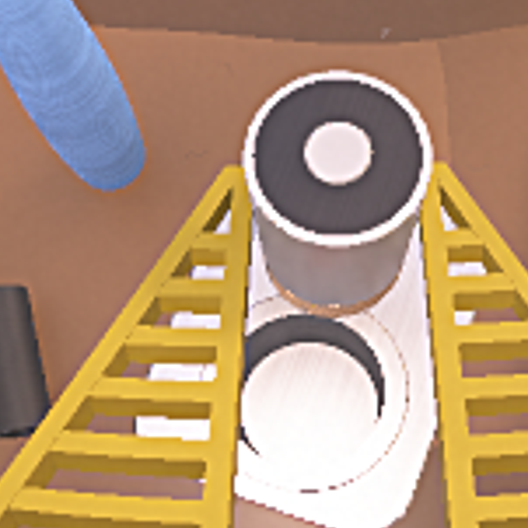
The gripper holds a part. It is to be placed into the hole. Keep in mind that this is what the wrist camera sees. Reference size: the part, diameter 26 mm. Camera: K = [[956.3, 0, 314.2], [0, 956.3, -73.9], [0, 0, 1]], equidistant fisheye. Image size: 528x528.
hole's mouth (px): [303, 390]
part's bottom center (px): [333, 250]
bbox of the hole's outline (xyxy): [222, 313, 384, 468]
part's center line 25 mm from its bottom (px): [335, 209]

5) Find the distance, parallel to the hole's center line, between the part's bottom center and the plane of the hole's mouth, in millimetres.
Unclear from nearly end-on: probably 0 to 10 mm. A side view would help.
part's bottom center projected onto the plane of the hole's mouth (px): [333, 252]

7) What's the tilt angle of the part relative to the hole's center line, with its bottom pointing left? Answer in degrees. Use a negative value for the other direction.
1.0

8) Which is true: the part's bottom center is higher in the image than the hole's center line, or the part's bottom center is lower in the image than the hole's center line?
higher

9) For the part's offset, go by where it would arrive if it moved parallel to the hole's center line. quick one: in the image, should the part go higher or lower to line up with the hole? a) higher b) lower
b
